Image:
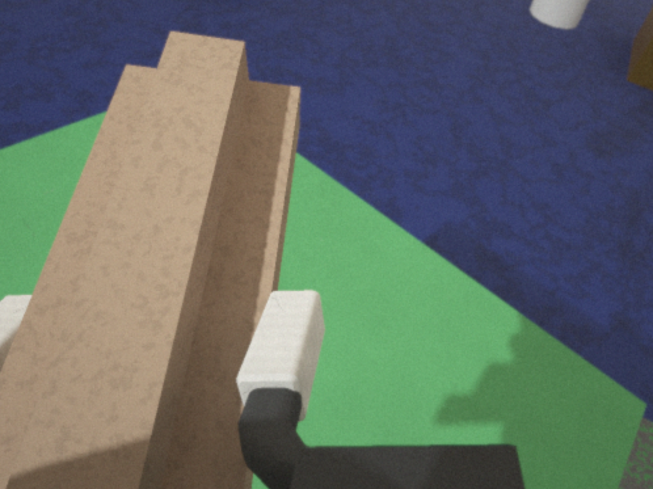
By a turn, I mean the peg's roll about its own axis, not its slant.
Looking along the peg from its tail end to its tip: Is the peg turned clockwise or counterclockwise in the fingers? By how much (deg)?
clockwise, 13°
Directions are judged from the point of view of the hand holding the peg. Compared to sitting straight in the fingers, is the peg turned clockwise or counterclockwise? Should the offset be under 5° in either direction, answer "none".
clockwise
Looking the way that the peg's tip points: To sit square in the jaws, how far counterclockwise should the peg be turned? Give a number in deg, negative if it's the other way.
13
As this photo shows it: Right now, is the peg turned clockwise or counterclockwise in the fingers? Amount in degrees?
clockwise, 13°
